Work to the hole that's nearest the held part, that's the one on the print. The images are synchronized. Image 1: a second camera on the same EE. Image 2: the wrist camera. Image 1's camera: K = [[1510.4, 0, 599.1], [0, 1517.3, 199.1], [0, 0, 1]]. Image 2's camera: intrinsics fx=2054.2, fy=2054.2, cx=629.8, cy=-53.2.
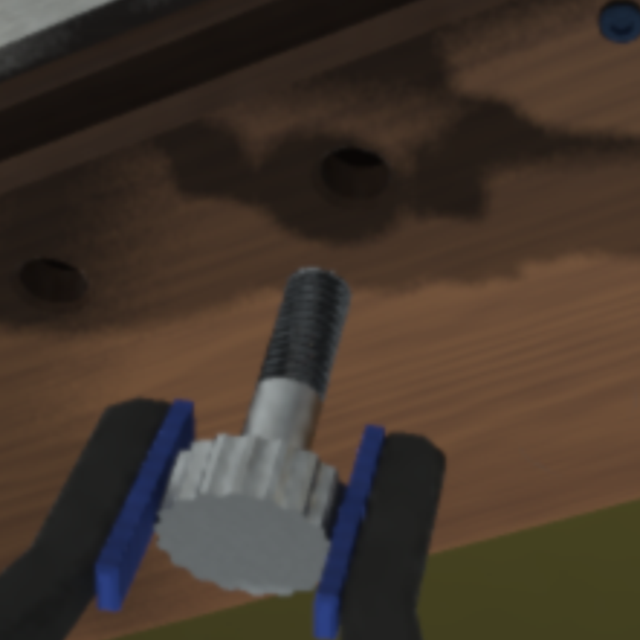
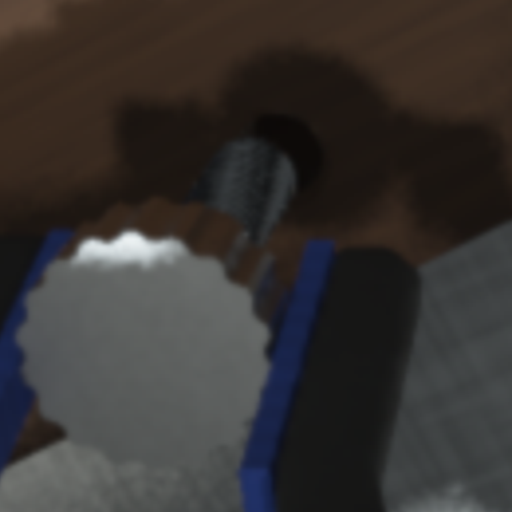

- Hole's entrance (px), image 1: [354, 179]
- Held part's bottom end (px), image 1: [320, 288]
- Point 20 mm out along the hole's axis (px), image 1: [325, 342]
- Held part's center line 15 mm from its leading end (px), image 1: [281, 424]
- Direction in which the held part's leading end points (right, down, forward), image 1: [0.08, -0.70, 0.71]
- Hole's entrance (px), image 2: [276, 159]
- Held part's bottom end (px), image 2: [253, 176]
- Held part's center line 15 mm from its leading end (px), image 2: [197, 267]
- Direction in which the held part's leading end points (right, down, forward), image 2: [0.05, -0.26, 0.96]
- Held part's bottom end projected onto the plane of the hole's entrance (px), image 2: [298, 117]
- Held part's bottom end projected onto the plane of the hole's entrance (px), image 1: [335, 204]
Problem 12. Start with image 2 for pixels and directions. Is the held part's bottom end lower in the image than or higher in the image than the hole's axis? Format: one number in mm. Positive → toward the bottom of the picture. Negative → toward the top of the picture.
-3.4
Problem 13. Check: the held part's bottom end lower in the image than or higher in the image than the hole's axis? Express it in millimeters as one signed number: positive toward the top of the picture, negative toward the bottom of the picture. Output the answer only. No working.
3.4
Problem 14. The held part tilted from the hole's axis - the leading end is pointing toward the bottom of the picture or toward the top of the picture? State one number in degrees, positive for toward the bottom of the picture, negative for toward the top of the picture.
1.8
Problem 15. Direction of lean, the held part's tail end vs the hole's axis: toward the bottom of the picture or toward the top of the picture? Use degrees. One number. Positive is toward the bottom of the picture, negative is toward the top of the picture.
-1.8
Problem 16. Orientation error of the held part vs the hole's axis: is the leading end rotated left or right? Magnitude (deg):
4.4° left
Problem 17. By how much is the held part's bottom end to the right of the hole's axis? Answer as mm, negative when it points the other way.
1.8
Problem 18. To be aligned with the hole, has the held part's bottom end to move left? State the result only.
Yes
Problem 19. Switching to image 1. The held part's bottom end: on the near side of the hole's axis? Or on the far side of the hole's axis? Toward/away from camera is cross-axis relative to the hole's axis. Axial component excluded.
Far side
